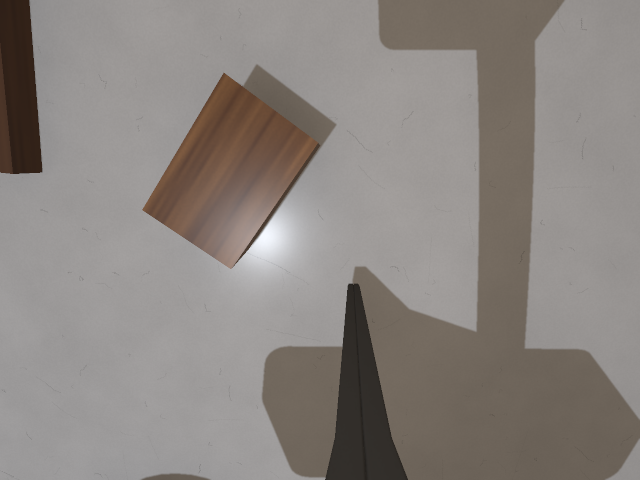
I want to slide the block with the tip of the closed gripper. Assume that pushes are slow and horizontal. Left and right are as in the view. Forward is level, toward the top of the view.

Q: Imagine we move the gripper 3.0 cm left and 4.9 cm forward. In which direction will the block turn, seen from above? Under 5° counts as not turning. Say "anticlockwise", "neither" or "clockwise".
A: anticlockwise

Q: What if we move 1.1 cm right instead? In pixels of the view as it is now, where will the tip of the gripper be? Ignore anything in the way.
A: (379, 288)

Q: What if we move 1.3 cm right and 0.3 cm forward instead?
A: (385, 281)

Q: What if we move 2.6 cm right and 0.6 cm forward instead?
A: (419, 273)
